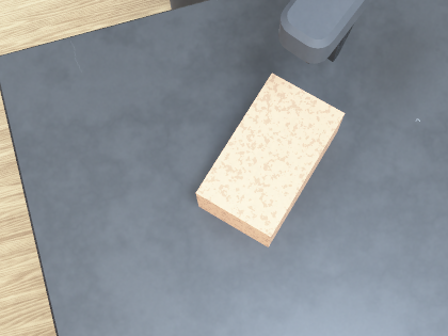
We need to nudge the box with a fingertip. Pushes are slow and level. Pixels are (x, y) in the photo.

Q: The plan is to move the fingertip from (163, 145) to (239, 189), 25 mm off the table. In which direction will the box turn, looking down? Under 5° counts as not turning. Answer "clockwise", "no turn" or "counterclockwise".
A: counterclockwise
